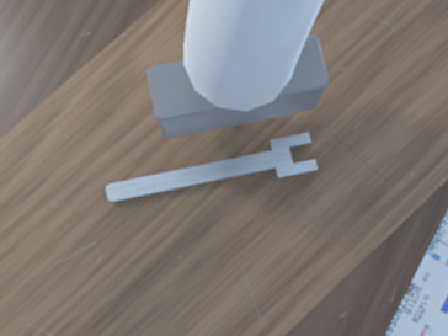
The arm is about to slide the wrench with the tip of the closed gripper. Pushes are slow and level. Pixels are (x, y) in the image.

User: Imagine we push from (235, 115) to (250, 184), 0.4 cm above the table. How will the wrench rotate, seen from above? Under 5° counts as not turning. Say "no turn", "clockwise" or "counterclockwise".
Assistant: clockwise
